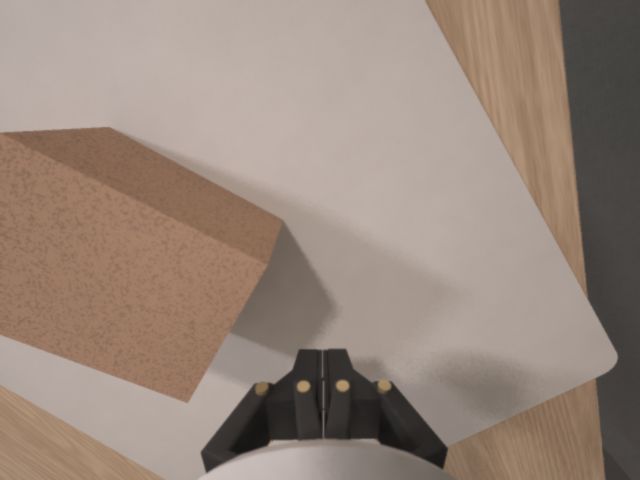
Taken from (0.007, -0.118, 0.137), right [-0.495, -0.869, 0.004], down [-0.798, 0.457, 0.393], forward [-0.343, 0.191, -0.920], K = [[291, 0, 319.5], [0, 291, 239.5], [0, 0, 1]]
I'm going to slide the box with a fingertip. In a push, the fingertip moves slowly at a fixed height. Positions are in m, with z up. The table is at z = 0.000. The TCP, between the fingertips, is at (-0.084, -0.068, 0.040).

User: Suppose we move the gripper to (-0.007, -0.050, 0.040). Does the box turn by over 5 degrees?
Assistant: Yes.
